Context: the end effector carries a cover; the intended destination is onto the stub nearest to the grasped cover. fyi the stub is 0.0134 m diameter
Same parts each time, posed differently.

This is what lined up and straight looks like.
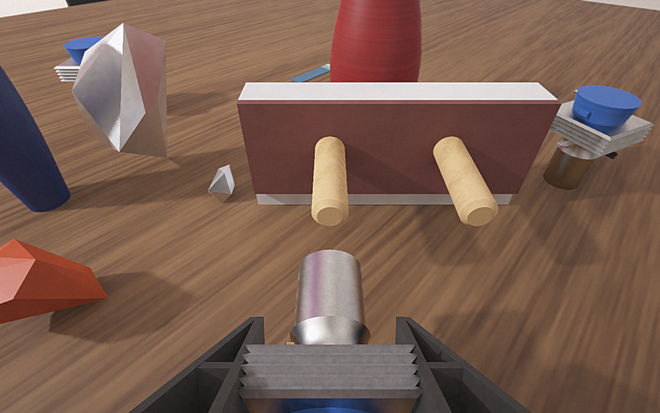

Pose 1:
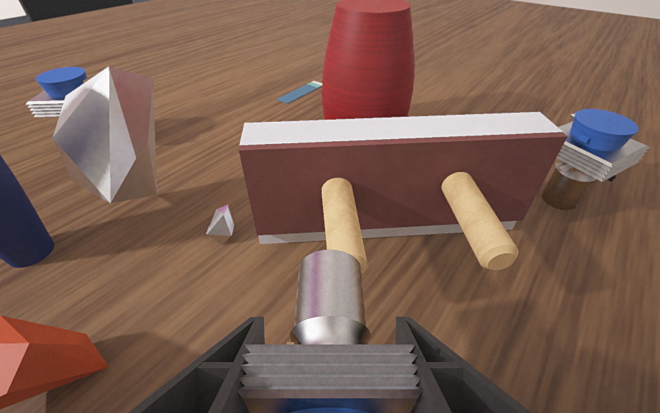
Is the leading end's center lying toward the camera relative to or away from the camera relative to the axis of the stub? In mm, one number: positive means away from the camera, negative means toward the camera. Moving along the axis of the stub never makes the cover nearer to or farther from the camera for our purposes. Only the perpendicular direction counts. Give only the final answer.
-11
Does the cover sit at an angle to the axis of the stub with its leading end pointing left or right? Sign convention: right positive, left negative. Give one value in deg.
4
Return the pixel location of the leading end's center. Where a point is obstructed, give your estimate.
[330, 269]

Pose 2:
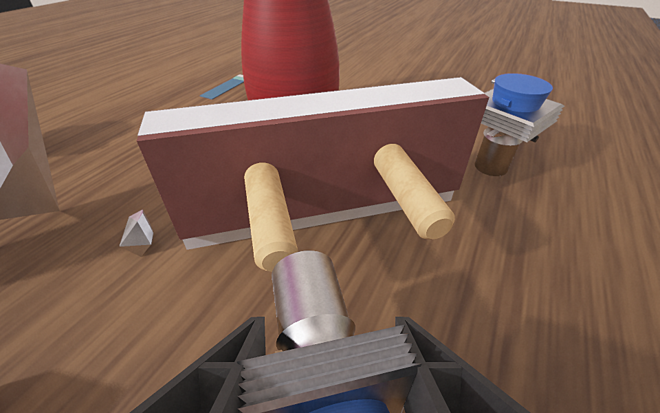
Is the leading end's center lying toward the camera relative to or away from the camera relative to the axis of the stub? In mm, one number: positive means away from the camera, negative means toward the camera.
3
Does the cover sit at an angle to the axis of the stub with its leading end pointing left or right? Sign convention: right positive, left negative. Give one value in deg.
2
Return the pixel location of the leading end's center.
[302, 271]

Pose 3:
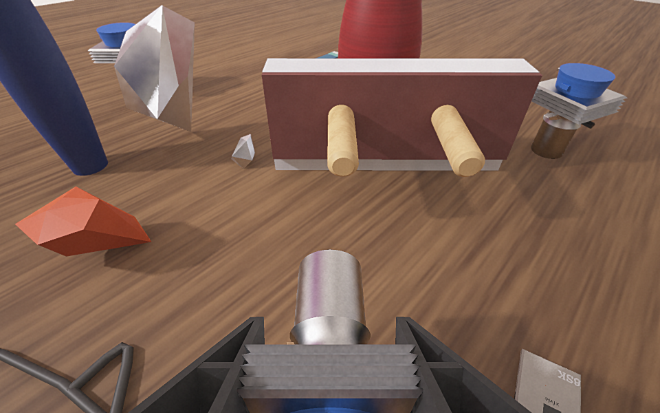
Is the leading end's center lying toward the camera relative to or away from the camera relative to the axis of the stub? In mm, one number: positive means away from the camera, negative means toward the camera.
-1
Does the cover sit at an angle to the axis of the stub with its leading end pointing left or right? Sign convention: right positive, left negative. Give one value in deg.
0
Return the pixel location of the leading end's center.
[330, 269]

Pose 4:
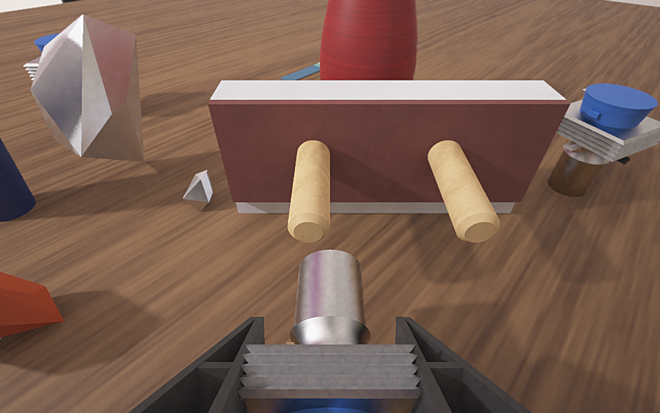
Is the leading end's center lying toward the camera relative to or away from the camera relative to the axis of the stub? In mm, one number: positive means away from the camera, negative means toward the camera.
6
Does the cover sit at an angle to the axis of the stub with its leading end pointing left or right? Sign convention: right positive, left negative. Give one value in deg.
0
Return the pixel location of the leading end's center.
[330, 269]
